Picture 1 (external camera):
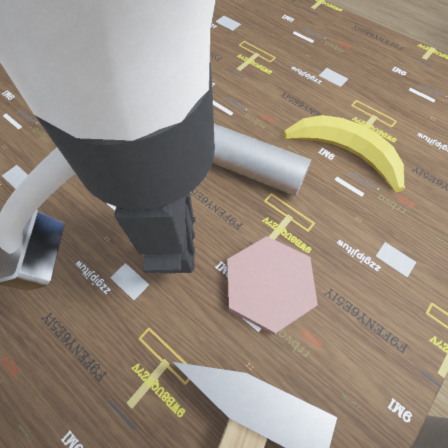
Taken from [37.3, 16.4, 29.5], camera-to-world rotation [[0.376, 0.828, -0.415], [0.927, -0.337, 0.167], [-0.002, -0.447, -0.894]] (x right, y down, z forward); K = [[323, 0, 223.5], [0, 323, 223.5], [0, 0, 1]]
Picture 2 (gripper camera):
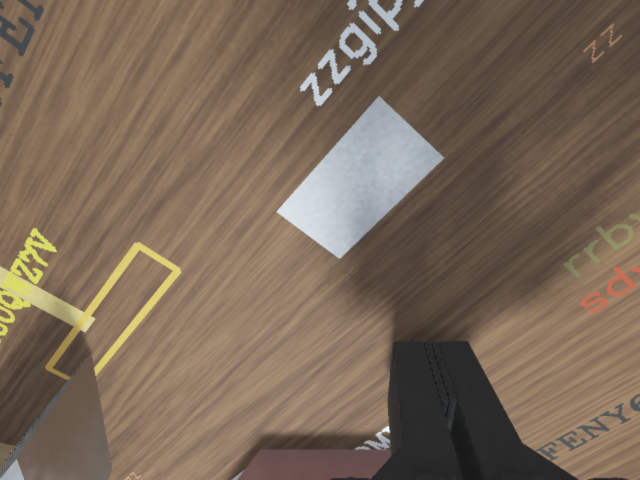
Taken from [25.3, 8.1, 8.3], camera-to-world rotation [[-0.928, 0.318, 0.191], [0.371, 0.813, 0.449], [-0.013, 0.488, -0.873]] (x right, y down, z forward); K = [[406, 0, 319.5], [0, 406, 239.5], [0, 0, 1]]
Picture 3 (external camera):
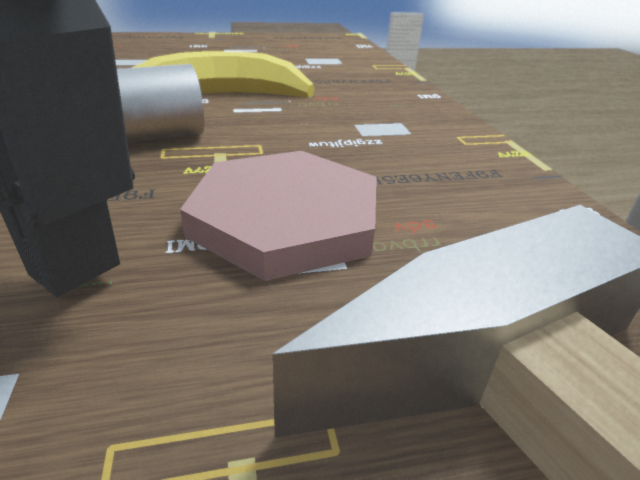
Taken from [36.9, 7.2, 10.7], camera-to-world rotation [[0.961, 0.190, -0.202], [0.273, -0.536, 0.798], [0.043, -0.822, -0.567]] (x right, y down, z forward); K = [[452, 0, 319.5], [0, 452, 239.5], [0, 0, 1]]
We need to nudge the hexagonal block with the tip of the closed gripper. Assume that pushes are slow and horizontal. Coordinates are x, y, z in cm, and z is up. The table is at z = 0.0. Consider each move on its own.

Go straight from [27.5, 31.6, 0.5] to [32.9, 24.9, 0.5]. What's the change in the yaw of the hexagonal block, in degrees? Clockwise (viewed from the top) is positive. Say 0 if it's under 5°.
35

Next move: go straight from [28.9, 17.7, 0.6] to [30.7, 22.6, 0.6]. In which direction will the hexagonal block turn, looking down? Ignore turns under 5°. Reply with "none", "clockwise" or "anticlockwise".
none

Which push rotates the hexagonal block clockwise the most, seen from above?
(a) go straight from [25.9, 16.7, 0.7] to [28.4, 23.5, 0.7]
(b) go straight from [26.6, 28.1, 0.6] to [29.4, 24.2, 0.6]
(a)
